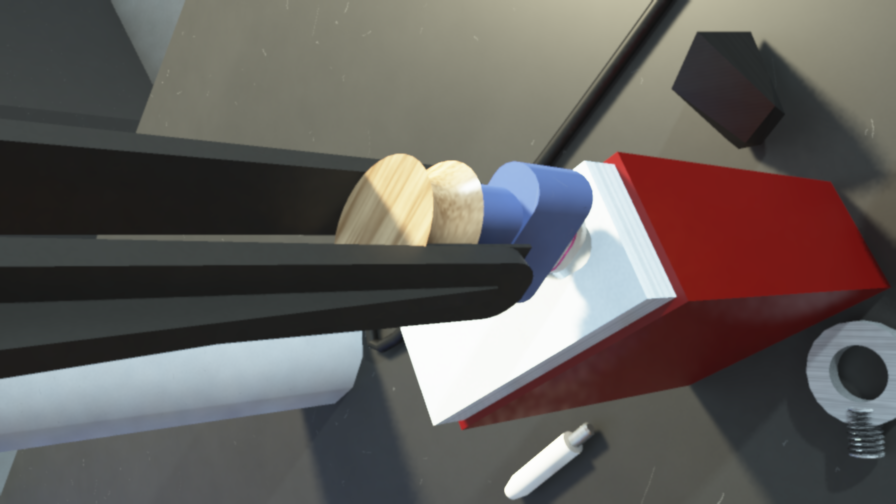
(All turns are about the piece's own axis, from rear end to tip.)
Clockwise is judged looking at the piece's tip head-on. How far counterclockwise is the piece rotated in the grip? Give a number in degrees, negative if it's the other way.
-4

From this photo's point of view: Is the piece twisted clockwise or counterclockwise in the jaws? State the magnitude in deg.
4° counterclockwise

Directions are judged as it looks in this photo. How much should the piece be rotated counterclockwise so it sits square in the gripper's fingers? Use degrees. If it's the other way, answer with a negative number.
-4

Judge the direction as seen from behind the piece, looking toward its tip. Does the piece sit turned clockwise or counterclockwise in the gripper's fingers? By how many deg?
4° counterclockwise
